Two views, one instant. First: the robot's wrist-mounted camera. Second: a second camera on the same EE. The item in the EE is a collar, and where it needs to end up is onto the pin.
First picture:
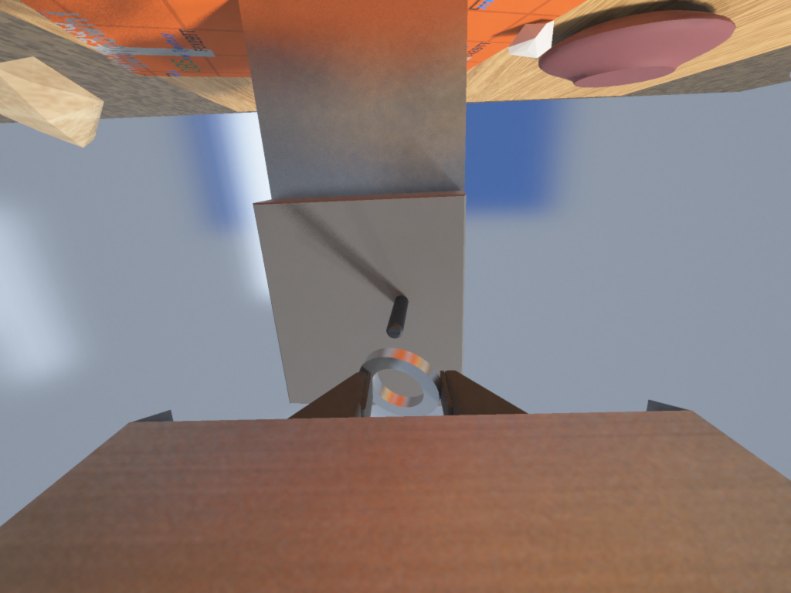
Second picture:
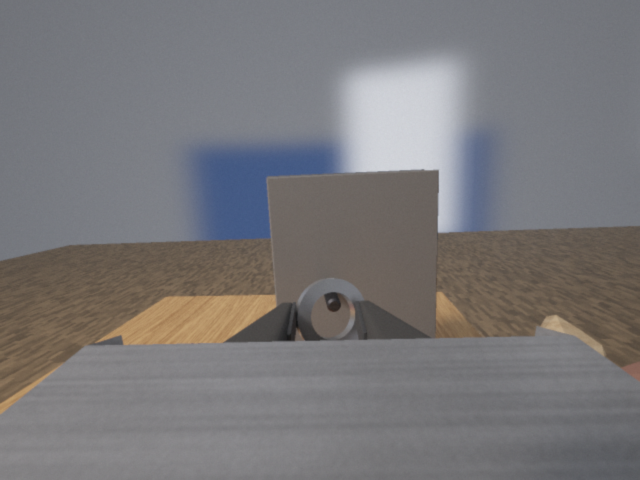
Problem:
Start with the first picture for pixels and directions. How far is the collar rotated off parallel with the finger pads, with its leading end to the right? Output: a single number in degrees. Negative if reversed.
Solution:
19
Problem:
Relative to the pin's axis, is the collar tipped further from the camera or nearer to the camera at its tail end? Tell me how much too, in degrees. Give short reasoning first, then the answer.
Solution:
If it were straight, the collar would be seen about 33° from end-on
It's seen about 51° from end-on
Its tail end leans 51 - 33 = 18° further from the camera, so its leading end points nearer to the camera
Final answer: further, 18°
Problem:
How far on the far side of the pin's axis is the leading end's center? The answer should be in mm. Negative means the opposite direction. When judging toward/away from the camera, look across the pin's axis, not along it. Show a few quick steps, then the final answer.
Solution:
The first picture: leading end at [401, 378], pin at [394, 332]
The second picture: leading end at [329, 314], pin at [334, 306]
Let g be the gap along the axis, d the offset away from the first picture's camera, and s the offset to the right in the first picture
s ≈ 6.0 mm
In the first picture it looks 15.0 mm out along the axis: 0.44 g + 0.89 d - 0.04 s = 15.0
In the second picture it looks 2.4 mm out along the axis: 0.4 g - 0.81 d - 0.43 s = 2.4
Solving: g = 23.5 mm, d = 5.5 mm
Final answer: 5.5
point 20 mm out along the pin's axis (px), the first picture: [388, 357]
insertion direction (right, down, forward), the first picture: [0.09, -0.35, 0.93]
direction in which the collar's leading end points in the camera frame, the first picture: [0.32, -0.56, 0.76]
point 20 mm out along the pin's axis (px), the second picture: [340, 324]
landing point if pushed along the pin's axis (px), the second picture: [323, 293]
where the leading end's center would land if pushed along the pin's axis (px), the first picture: [406, 346]
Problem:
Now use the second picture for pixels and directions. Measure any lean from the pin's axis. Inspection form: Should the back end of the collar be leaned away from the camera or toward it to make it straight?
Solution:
The back end should be leaned 11° away from the camera.
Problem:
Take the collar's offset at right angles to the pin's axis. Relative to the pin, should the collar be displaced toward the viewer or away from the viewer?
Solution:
Away from the viewer
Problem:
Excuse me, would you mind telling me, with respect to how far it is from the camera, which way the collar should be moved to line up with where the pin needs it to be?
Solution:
Farther from the camera
